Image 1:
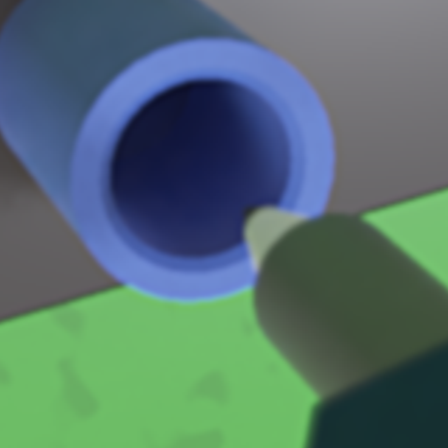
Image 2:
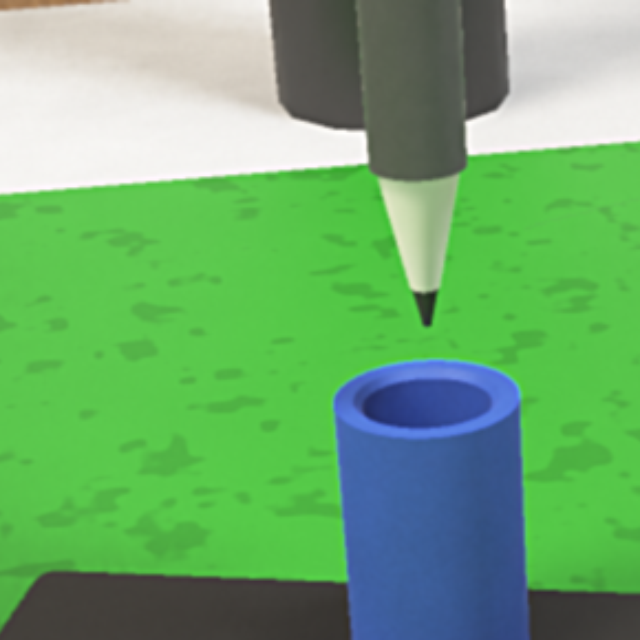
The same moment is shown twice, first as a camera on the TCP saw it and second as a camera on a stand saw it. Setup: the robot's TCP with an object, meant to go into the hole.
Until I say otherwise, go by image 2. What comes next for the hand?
It's lined up and straight, so slide it straight in.
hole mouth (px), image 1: (204, 171)
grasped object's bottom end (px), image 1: (249, 212)
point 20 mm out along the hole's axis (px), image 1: (283, 248)
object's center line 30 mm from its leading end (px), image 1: (389, 348)
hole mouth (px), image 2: (426, 397)
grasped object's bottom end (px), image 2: (427, 325)
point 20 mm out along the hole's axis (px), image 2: (416, 225)
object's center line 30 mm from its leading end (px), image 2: (411, 51)
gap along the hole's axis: 9.0 mm
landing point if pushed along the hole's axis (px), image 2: (431, 401)
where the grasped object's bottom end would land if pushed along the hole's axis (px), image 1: (215, 179)
